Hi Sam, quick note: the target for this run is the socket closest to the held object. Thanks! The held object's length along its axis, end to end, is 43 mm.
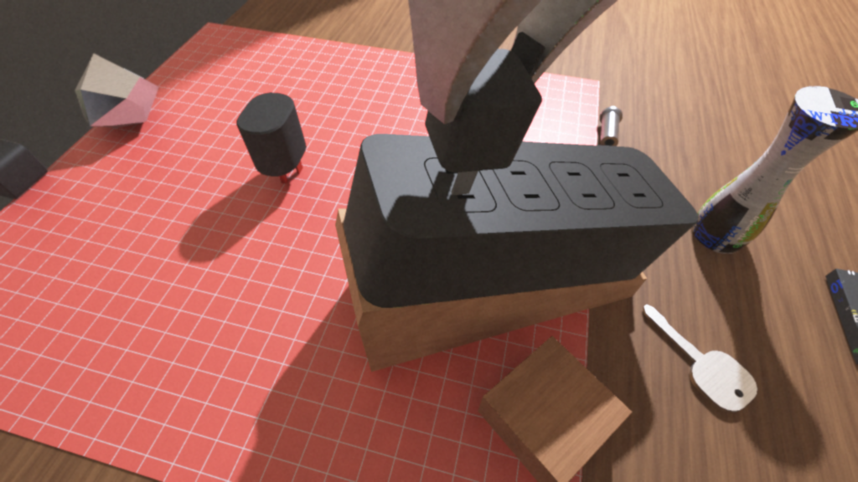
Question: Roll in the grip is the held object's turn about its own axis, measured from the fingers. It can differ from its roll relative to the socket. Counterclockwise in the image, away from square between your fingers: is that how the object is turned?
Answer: No
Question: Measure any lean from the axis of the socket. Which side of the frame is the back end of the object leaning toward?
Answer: Left
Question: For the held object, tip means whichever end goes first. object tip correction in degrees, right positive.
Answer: -3
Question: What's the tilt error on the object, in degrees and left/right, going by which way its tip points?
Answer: 3° right
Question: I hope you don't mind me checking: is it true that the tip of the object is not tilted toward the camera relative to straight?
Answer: Yes
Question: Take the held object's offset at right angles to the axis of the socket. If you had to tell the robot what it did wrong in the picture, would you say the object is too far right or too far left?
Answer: I'd say it's too far left.
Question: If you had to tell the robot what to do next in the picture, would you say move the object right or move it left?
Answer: I'd say move it right.
